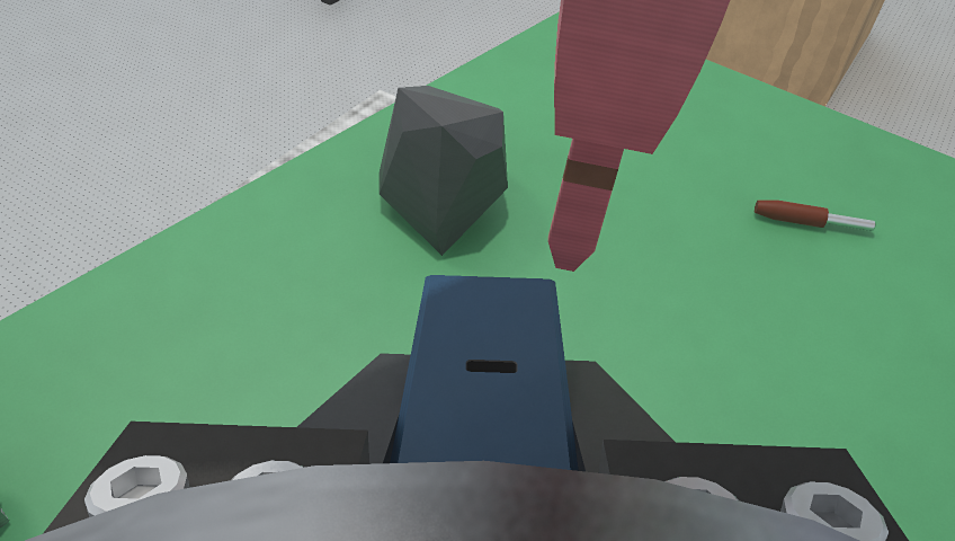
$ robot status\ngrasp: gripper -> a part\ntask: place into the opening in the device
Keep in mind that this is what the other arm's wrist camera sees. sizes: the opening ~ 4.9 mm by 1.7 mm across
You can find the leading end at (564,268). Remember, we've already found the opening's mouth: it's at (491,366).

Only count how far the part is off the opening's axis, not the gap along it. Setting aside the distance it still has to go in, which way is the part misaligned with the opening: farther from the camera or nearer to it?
Farther

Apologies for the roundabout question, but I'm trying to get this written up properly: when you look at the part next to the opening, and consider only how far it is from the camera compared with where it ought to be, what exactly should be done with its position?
Move it closer to the camera

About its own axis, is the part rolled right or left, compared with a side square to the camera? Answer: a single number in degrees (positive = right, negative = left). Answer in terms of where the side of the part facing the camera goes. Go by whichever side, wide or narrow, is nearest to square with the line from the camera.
+8

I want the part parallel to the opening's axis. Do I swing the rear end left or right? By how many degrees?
8° left

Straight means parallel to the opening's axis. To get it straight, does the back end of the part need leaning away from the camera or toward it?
Toward the camera

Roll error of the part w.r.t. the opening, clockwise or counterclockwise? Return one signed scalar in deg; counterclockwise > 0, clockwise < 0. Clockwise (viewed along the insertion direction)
-4
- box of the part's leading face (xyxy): [555, 265, 574, 271]
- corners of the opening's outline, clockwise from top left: (467,359), (516,361), (516,372), (466,370)
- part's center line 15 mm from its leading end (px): (604,118)
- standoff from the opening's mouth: 8.7 mm
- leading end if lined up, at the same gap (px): (494,290)
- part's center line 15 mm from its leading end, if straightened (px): (579,117)
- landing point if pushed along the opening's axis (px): (557,341)
